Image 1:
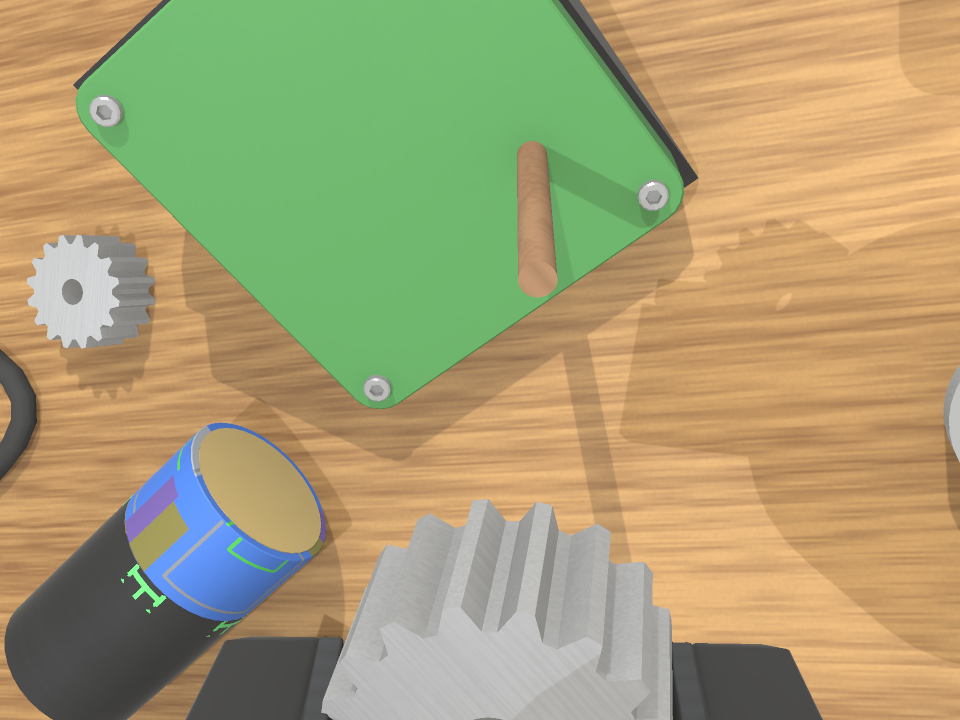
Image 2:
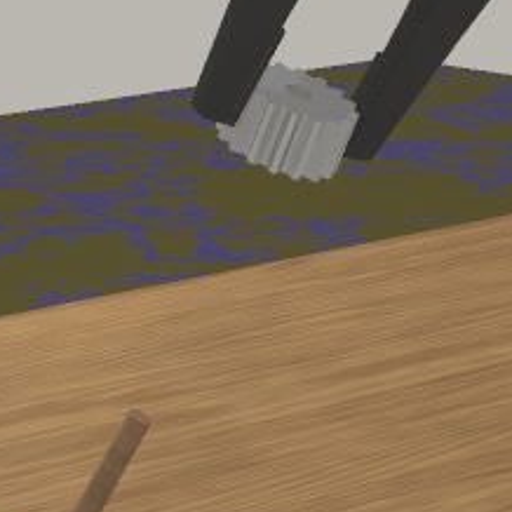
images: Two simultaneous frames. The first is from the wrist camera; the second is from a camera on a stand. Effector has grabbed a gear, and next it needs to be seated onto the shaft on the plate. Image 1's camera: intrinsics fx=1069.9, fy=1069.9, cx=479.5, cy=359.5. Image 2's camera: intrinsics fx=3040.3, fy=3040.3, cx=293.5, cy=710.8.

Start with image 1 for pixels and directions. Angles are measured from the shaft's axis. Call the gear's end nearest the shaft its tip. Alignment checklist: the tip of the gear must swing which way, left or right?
left
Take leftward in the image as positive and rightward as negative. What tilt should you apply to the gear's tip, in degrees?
7°
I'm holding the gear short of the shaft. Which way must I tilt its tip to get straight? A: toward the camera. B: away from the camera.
A
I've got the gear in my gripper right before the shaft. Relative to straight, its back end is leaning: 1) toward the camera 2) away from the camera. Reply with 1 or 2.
1
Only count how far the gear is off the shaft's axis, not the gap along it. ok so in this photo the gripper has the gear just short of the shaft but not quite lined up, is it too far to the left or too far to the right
too far to the left
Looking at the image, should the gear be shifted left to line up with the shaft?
No
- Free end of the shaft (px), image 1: (537, 279)
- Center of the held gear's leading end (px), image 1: (515, 627)
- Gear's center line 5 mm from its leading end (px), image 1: (506, 673)
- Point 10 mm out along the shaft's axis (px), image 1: (539, 315)
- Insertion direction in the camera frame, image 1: [0.03, -0.50, 0.87]
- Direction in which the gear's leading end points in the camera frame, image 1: [0.15, -0.45, 0.88]
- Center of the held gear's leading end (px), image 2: (275, 148)
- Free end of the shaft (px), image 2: (140, 416)
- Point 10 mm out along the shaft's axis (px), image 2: (163, 375)
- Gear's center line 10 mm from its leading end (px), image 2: (294, 101)
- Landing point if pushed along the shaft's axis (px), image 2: (128, 414)
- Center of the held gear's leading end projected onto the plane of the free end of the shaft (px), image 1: (514, 280)
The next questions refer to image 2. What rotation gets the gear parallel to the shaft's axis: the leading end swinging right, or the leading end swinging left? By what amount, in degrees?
Left, 7°
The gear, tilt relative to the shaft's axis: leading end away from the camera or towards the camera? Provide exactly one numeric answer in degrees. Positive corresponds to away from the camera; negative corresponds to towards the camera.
3
